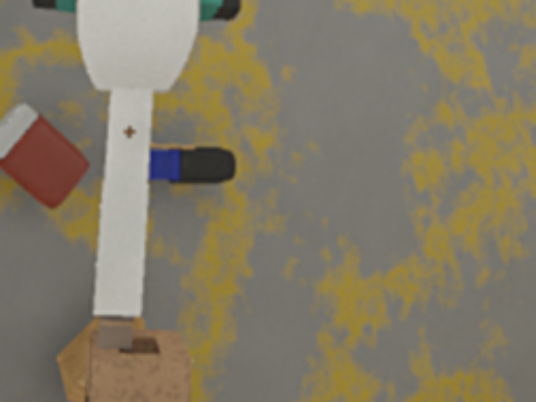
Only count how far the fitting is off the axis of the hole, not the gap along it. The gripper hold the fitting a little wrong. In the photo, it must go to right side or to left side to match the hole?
Right side
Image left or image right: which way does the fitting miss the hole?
Image left
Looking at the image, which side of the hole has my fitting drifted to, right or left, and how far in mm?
Left, 4.3 mm
